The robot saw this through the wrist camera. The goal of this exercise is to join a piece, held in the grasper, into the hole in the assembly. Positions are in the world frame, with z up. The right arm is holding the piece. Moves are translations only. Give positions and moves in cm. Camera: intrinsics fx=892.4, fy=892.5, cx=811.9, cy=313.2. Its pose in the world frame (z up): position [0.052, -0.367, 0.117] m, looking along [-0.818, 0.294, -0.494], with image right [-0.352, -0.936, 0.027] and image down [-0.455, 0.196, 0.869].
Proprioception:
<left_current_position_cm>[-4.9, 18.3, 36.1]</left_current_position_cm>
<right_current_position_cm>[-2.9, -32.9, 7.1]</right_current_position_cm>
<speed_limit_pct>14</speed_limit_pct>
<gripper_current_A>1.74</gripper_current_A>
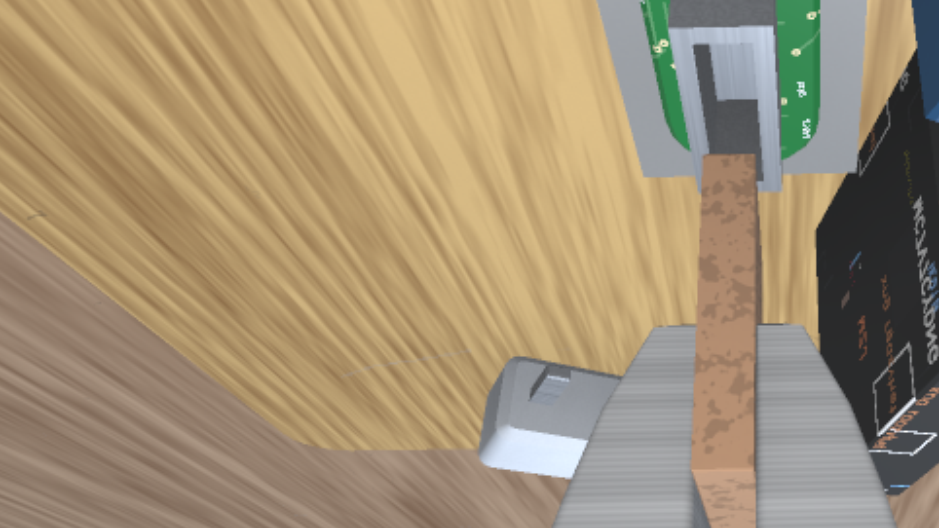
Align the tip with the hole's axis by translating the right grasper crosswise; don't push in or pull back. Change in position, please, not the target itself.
[0.6, -0.2, 0.0]
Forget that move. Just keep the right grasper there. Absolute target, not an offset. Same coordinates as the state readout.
[-2.9, -32.9, 7.1]
